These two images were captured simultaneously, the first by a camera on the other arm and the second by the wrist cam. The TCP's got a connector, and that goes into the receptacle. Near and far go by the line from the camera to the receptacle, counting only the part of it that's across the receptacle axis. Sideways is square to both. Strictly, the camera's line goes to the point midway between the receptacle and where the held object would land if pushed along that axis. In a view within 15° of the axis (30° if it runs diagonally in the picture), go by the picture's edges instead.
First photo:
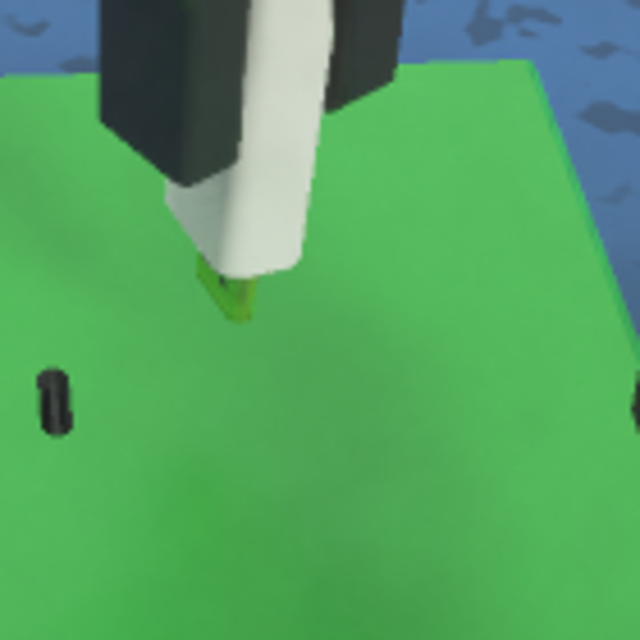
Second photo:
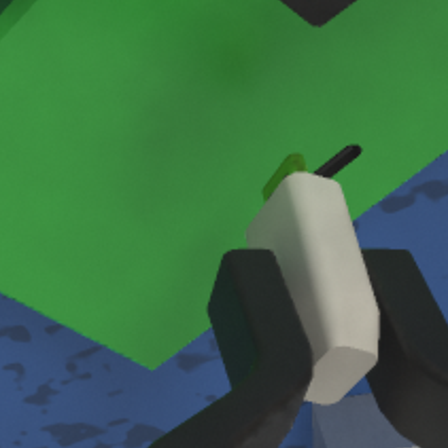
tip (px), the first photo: (223,295)
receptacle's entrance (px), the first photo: (54,401)
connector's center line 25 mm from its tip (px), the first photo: (252,47)
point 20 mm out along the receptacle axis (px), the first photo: (55,232)
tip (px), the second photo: (282,174)
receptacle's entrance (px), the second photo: (335,164)
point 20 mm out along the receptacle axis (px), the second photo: (375,259)
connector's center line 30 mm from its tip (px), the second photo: (325,342)
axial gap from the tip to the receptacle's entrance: 11.7 mm
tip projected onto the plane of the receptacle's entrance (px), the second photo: (262,121)
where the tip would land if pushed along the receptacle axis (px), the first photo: (215,391)
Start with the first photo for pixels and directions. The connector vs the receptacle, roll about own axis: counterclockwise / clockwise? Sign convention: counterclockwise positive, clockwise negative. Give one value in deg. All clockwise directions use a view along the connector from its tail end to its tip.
17.9
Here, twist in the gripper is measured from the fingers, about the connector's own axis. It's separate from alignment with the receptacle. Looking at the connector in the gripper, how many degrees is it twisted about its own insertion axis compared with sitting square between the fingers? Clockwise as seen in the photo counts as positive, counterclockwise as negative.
15.5°
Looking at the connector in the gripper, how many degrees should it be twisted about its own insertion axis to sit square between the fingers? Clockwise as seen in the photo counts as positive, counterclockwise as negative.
-15.5°
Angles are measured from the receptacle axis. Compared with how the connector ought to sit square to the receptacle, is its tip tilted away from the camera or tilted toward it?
Toward it
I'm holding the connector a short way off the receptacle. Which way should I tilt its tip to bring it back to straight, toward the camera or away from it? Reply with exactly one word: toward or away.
away
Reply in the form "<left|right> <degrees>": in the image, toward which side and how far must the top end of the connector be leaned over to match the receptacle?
left 1.7
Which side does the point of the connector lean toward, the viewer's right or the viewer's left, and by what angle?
The viewer's left, 1.7°
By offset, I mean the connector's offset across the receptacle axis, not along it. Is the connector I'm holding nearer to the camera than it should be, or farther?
It's farther than it should be.
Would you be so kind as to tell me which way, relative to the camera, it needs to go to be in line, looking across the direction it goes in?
Toward the camera
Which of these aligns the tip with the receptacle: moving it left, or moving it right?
left
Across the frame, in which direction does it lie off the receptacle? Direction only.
right
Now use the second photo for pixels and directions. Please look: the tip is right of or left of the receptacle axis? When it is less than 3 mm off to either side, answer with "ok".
left
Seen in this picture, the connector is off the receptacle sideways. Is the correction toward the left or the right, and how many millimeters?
Toward the right, 6.9 mm
